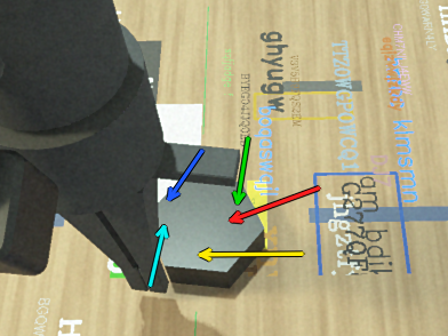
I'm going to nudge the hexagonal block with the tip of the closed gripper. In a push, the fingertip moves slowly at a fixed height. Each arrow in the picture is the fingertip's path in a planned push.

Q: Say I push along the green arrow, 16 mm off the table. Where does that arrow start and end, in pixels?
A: From (248, 138) to (237, 202)

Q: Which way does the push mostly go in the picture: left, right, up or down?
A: down

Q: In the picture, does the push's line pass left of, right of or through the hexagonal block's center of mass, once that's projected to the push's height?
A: Right of it

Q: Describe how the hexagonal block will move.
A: It slides, and turns clockwise by about 5° (seen from above).
